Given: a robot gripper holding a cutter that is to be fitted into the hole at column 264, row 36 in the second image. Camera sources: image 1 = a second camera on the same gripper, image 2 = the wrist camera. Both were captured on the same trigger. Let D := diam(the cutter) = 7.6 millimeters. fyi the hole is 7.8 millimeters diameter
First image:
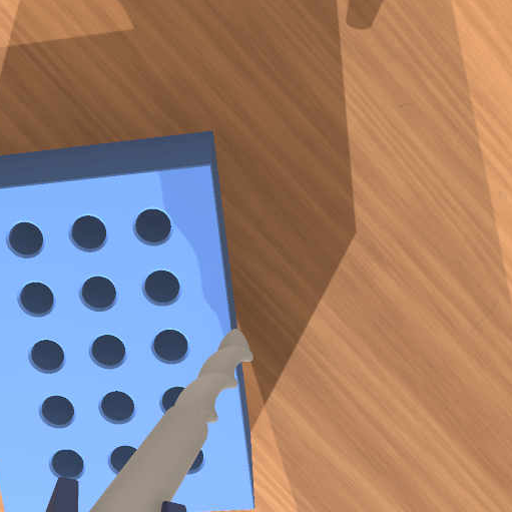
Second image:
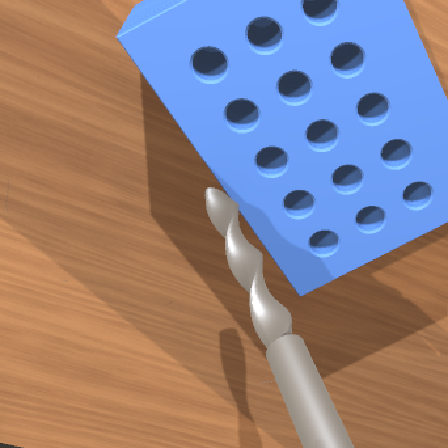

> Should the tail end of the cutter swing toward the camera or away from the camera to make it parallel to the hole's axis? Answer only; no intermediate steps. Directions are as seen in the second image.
toward
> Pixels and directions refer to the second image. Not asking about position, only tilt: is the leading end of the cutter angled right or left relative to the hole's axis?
left
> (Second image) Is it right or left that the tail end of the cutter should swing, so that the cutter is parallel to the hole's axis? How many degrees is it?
left, 15 degrees
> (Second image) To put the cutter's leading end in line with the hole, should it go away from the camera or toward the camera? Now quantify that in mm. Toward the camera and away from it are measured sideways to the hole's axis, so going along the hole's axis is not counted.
toward, 40.3 mm
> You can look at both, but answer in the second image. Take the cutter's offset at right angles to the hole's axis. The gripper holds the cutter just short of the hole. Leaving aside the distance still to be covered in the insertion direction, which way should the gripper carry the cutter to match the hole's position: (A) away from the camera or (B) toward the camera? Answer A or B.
B
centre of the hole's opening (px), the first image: (126, 461)
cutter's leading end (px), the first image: (240, 344)
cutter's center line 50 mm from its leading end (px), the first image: (187, 423)
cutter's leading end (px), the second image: (217, 195)
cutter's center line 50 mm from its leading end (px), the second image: (281, 340)
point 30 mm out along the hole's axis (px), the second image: (270, 78)
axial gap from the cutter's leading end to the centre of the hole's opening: 2.4 mm
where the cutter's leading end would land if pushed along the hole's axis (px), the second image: (217, 191)
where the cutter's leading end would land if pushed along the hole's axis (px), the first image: (240, 339)
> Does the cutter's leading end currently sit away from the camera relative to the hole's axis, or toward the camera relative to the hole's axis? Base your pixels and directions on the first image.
toward
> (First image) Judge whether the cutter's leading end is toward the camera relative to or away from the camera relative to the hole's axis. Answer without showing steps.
toward
